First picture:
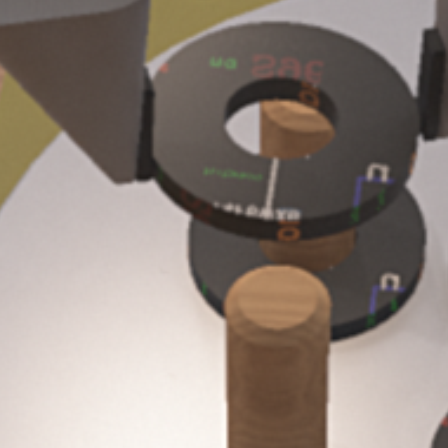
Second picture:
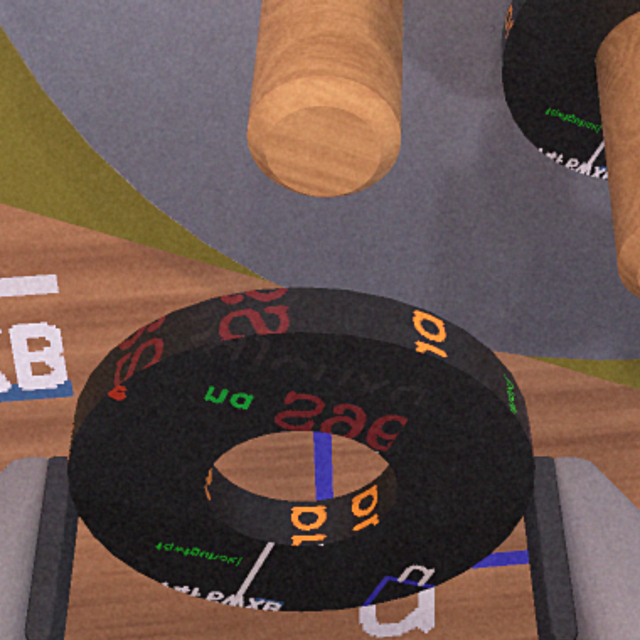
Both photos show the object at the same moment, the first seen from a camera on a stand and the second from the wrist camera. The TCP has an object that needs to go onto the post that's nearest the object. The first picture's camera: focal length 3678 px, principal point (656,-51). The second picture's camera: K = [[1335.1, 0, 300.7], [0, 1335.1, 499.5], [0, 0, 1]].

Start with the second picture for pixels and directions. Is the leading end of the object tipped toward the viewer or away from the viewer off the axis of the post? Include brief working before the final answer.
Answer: If it were straight, the object would be seen about 53° from end-on
It's seen about 52° from end-on
Its back end leans 53 - 52 = 1° toward the viewer, so its leading end points away from the viewer
=> away
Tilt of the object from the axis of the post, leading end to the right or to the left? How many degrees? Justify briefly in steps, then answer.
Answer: Leading end at (301,446)
10 mm back along its center line: (301,544)
If it were straight, that would be at (294,545)
The difference has a component of 6.6 px to the right
At about 12.42 px/mm, that's 6.6 / 12.42 = 0.5 mm
Its back end leans asin(0.5 / 10) = 3° that way, so its leading end points to the left
=> 3 degrees left
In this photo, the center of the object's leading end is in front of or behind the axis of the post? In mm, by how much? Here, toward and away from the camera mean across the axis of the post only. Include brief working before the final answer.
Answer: The second picture: leading end at (301,446), post at (322,152)
The first picture: leading end at (279,141), post at (278,297)
Let g be the gap along the axis, d the offset away from the second picture's camera, and s the offset to the right in the second picture
s ≈ -0.2 mm
In the second picture it looks 24.1 mm out along the axis: 0.66 g + 0.75 d = 24.1
In the first picture it looks 21.7 mm out along the axis: 0.64 g - 0.76 d + 0.15 s = 21.7
Solving: g = 35.3 mm, d = 1.1 mm
=> 1.1 mm behind
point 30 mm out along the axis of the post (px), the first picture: (279,161)
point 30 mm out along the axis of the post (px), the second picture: (307,388)
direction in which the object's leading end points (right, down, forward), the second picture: [0.00, -0.81, 0.59]
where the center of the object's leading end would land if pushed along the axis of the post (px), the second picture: (320,161)
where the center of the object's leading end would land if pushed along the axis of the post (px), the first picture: (278,303)
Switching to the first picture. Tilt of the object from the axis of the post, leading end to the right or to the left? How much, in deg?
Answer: 3 degrees left
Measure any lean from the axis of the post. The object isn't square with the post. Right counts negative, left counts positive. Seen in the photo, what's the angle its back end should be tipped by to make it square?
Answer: 3°
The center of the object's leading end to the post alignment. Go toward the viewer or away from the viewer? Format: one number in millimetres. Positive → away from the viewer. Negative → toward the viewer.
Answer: 1.1
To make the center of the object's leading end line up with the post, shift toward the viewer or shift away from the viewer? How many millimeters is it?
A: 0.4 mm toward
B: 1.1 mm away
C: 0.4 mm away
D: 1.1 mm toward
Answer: B
